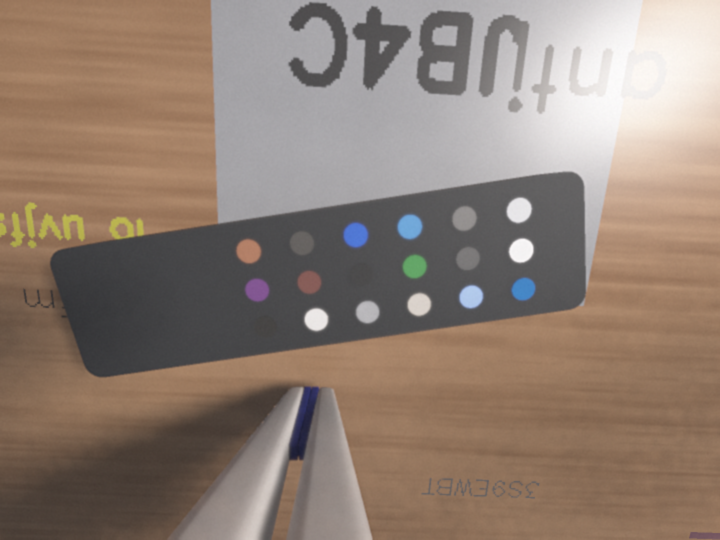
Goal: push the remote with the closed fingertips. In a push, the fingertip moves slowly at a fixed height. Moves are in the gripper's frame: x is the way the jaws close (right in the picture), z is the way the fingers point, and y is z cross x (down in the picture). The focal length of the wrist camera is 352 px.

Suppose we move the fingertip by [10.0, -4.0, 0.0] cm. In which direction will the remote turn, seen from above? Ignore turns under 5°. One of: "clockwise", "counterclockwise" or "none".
none

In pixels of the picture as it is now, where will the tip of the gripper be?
[613, 286]

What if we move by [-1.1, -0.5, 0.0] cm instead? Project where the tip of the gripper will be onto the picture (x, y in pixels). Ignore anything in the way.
[278, 378]

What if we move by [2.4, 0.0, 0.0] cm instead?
[381, 393]
